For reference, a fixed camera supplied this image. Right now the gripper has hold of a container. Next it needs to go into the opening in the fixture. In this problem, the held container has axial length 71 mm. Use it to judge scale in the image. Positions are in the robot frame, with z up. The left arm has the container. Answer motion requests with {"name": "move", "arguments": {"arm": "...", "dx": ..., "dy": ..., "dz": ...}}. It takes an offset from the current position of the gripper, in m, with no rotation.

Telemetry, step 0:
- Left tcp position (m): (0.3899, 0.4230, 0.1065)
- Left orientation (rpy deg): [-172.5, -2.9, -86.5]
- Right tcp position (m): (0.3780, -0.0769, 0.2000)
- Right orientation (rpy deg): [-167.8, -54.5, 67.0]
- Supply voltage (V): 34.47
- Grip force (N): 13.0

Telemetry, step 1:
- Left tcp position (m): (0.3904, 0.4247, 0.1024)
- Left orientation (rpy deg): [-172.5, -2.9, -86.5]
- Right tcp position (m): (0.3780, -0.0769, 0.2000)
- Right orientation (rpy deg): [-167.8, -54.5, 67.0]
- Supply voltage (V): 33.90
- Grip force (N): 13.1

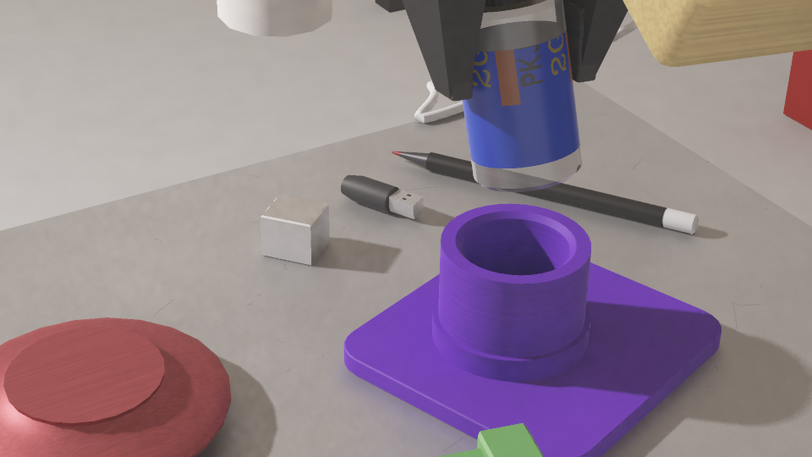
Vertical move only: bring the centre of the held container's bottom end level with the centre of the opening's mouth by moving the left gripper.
{"name": "move", "arguments": {"arm": "left", "dx": 0.0000, "dy": 0.0000, "dz": -0.0255}}
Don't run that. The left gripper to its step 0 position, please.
{"name": "move", "arguments": {"arm": "left", "dx": -0.0005, "dy": -0.0017, "dz": 0.0041}}
